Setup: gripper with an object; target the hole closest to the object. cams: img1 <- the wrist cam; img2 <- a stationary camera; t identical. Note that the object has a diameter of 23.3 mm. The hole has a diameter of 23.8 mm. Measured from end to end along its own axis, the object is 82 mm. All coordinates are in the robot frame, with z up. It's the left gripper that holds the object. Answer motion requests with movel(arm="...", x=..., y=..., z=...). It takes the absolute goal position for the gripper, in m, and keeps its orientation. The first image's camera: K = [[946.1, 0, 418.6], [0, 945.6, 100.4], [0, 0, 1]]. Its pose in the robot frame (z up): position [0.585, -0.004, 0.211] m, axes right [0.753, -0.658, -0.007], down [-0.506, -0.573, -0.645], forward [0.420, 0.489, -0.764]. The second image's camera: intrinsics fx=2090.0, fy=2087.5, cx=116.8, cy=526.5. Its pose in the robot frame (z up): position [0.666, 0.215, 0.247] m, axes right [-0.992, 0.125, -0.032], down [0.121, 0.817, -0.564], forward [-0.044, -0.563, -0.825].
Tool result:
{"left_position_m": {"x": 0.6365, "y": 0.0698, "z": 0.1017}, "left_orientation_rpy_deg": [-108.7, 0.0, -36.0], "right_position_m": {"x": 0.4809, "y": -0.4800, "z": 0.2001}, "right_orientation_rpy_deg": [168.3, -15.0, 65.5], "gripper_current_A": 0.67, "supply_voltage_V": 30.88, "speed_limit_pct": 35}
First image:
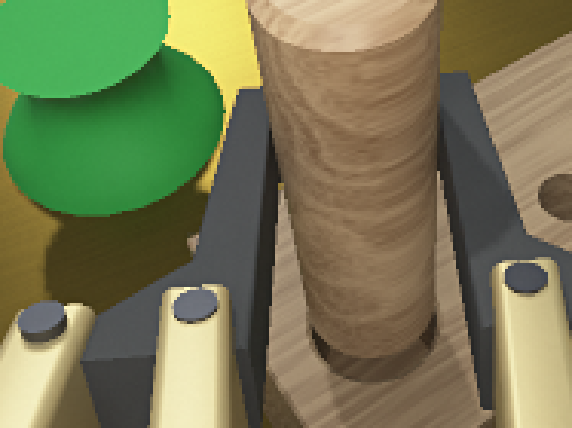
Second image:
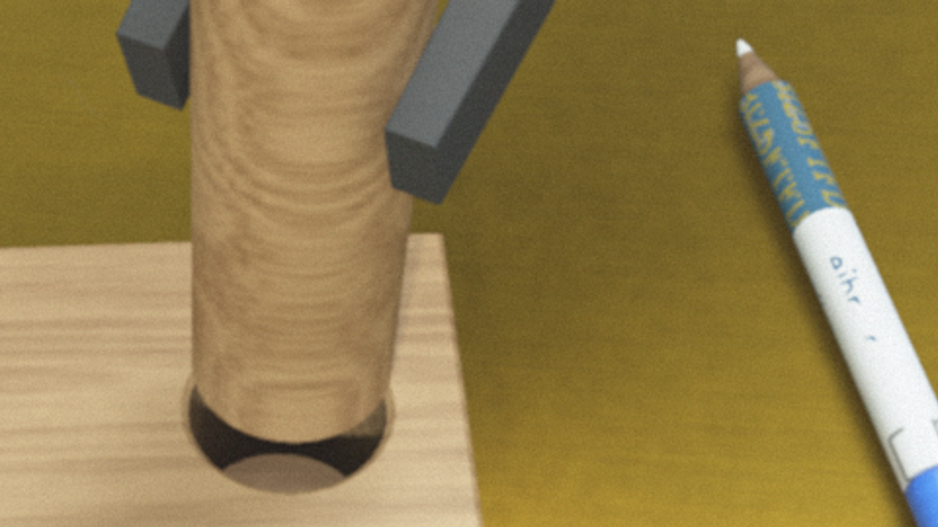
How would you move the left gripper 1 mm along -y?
movel(arm="left", x=0.6365, y=0.0688, z=0.1017)

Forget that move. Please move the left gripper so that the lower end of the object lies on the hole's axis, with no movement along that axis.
movel(arm="left", x=0.6367, y=0.0698, z=0.1017)
